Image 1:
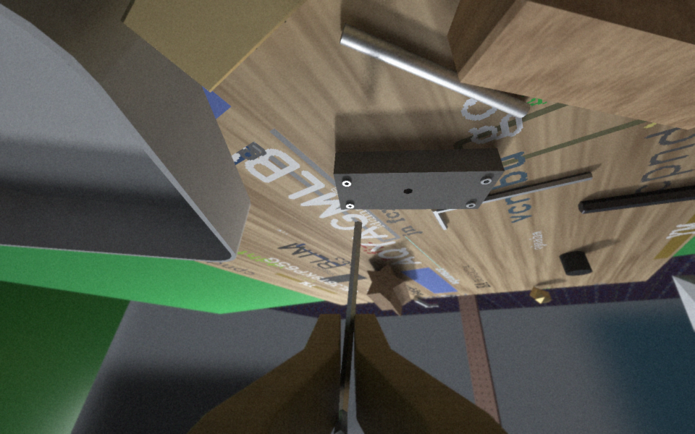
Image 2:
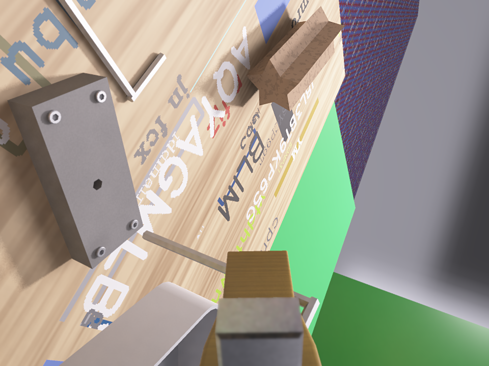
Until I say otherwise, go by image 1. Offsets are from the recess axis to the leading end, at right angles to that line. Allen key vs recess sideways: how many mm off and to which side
23.9 mm, left
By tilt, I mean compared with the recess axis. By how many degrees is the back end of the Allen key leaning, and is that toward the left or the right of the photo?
3.1°, toward the left.
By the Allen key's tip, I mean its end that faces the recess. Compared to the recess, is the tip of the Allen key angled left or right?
Right.
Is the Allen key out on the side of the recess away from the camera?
Yes
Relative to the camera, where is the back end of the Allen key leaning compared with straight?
Away from the camera
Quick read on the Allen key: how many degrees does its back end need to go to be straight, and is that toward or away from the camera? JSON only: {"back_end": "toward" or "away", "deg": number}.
{"back_end": "toward", "deg": 1.8}
